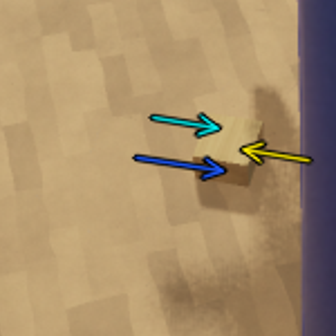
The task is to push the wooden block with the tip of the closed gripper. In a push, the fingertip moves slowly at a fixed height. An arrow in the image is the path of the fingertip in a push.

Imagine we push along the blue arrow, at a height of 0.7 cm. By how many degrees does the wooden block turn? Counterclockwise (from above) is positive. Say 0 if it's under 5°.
46
